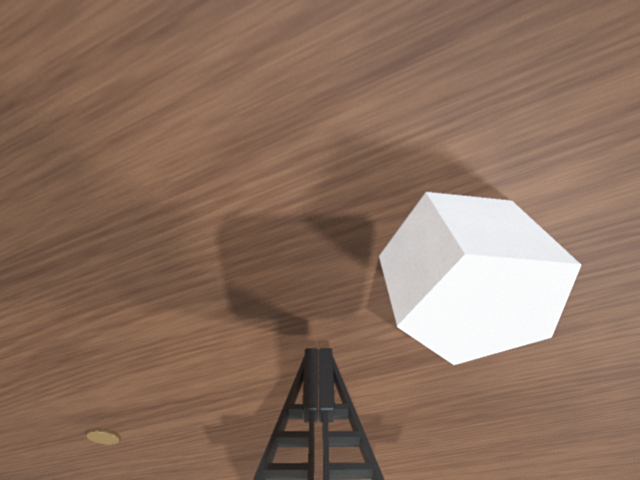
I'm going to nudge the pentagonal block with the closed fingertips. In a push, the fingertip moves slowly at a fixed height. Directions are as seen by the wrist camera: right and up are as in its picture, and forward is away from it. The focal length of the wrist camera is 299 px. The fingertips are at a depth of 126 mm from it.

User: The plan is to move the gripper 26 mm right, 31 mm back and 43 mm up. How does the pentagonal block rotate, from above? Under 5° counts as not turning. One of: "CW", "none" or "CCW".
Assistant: CW
